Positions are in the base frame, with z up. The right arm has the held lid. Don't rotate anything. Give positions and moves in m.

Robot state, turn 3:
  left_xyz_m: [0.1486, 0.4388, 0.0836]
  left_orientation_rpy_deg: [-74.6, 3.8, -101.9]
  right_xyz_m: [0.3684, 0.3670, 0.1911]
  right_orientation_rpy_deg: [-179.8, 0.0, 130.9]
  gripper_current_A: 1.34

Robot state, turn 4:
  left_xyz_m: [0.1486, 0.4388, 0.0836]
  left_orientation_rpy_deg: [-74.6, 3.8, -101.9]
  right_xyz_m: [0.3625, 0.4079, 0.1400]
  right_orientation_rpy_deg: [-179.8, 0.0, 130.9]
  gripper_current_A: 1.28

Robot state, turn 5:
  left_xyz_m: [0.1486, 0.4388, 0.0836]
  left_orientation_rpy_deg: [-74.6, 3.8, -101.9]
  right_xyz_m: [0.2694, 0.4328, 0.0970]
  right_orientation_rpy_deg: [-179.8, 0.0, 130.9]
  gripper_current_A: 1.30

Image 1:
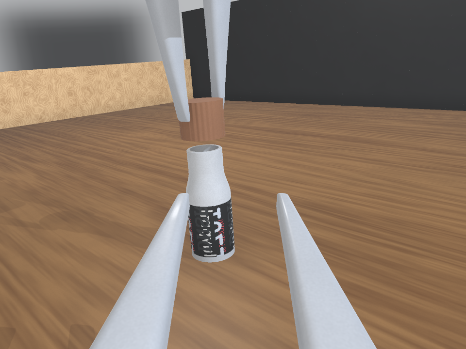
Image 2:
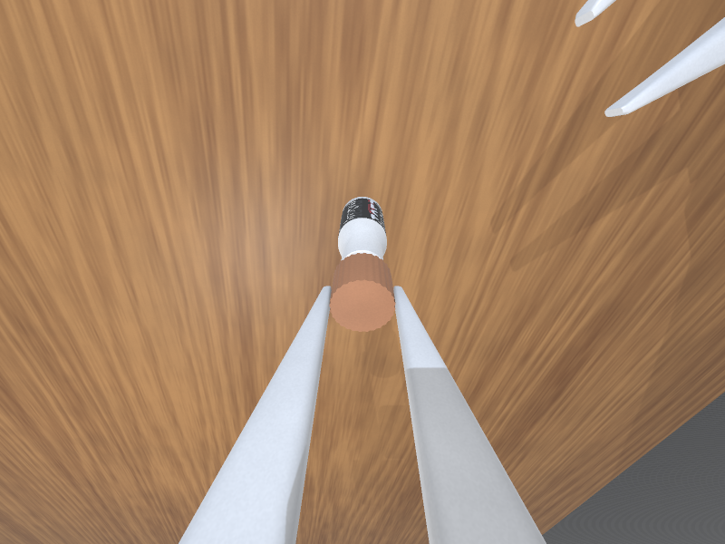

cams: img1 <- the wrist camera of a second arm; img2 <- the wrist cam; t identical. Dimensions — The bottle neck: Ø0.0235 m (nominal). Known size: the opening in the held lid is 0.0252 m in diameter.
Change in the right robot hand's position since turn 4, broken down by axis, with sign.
[-0.0931, 0.0249, -0.0430]
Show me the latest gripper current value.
1.30 A
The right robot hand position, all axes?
[0.2694, 0.4328, 0.0970]
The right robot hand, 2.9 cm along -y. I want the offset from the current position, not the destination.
[0.0000, -0.0290, 0.0000]
